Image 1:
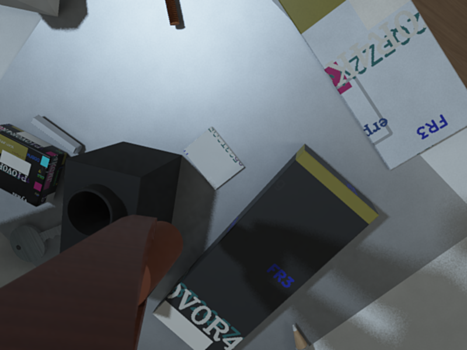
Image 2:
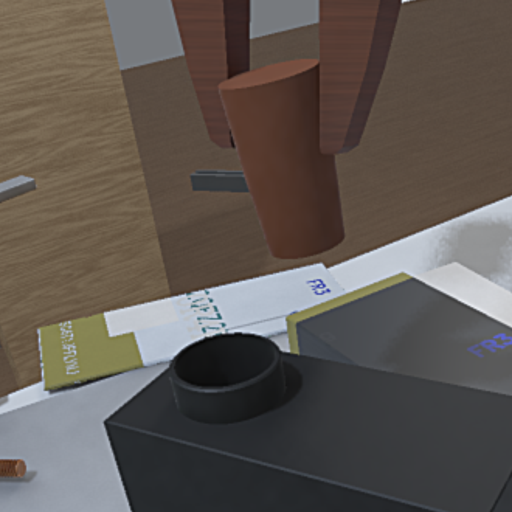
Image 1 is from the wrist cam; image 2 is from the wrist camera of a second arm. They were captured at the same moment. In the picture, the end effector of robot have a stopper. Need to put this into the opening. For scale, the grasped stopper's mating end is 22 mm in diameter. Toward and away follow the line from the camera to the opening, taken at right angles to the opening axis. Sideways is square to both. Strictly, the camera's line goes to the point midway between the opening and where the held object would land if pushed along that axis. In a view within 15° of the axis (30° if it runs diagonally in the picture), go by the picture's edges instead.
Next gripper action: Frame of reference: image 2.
Tilt the stopper's back end 6.3° right and 3.7° to the near side, pivoting on its leading end. Move the stopper 23.2 mm left and 34.4 mm to the near side. Then push it straight in.
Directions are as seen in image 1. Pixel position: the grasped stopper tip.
x=162, y=242
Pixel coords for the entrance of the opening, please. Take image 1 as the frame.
x=88, y=213
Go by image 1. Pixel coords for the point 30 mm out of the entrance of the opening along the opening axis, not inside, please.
x=45, y=238
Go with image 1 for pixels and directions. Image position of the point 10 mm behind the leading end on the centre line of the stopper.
x=153, y=249
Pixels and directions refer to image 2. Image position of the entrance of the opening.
x=224, y=359
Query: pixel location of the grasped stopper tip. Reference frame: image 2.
x=307, y=243
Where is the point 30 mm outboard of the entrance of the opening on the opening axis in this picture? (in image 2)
x=200, y=230
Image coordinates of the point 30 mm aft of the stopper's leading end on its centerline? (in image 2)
x=278, y=119
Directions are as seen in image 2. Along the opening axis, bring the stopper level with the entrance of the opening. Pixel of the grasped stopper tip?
x=311, y=279
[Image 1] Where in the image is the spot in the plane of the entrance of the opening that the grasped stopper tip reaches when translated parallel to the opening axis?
x=170, y=234
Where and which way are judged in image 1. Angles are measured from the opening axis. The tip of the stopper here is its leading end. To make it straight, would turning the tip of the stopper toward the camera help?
Yes
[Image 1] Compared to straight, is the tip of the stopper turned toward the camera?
No
